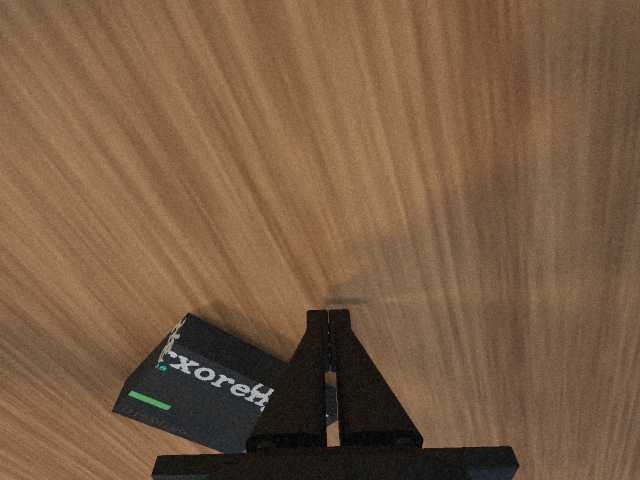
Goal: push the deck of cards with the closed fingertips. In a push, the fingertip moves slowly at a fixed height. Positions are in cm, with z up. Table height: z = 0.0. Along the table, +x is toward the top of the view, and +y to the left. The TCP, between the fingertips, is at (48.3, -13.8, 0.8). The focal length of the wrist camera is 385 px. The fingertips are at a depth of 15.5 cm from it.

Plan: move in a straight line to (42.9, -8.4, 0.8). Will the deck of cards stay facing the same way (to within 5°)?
No.

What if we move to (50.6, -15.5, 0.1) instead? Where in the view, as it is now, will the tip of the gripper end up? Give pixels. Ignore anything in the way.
(373, 259)

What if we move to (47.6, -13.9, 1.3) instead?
(330, 337)

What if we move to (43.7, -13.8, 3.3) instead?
(328, 438)

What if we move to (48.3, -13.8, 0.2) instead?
(327, 306)

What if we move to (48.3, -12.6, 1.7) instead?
(296, 333)

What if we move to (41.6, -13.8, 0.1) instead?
(326, 397)

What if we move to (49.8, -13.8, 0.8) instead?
(328, 289)
